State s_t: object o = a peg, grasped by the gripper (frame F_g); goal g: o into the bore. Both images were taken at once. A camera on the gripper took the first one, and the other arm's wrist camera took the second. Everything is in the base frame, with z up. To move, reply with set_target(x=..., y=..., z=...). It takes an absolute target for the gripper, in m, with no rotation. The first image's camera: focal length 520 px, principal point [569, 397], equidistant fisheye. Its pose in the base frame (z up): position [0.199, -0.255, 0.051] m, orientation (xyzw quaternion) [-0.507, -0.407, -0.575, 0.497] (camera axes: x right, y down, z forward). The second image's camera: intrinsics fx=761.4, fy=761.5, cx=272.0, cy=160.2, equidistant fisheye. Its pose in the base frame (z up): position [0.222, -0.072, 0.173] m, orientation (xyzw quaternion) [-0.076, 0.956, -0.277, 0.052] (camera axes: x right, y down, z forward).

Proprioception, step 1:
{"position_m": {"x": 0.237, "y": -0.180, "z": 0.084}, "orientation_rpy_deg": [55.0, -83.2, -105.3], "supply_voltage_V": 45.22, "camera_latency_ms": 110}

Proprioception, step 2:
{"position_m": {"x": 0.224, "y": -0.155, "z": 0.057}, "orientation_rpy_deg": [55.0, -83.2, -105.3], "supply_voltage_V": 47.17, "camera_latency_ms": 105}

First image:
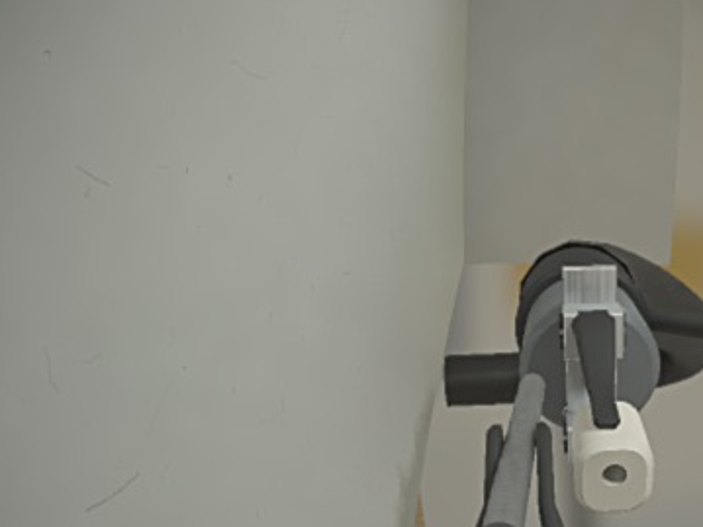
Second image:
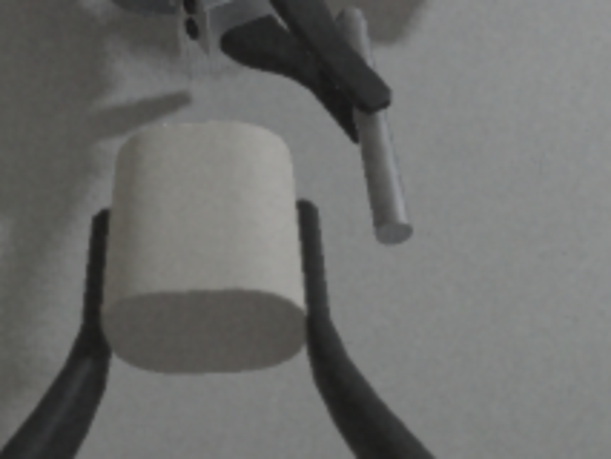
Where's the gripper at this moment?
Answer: {"x": 0.224, "y": -0.155, "z": 0.057}
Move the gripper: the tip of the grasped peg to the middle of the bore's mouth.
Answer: set_target(x=0.250, y=-0.151, z=0.079)
